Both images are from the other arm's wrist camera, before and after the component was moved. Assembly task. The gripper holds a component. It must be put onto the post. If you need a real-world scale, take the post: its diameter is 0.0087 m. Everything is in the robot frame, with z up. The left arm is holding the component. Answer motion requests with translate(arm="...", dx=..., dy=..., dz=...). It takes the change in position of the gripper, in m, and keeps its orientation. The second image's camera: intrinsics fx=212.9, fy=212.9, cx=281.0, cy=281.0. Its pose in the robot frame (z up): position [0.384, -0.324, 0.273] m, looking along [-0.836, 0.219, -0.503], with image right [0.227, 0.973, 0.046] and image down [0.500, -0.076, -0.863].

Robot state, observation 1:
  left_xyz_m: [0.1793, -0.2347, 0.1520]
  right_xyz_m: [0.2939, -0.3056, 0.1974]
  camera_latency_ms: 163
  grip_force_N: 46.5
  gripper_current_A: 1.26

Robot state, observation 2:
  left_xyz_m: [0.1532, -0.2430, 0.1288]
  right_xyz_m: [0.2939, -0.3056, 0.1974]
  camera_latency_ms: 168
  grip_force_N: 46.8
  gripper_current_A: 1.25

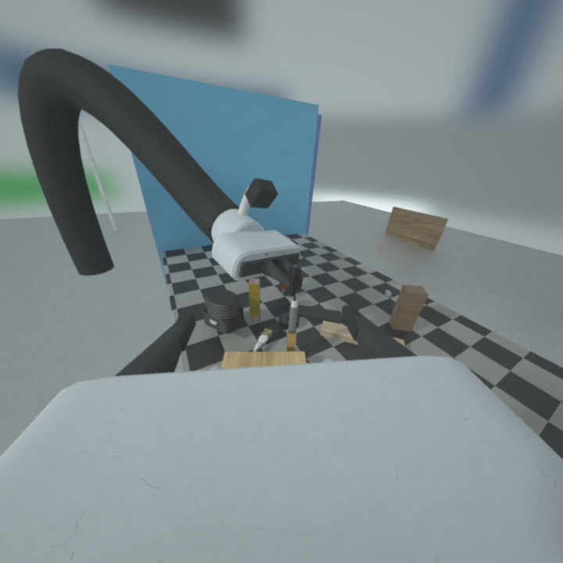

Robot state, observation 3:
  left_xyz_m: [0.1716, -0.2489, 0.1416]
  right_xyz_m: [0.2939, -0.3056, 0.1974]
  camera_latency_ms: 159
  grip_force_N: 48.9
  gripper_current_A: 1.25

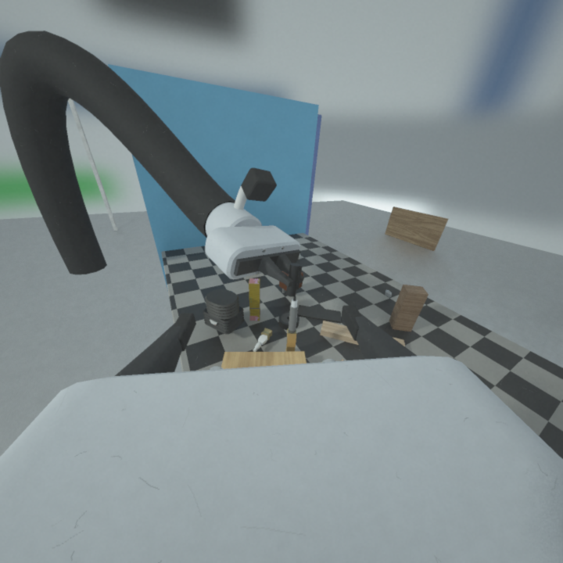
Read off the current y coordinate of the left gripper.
-0.2489
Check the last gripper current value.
1.25 A
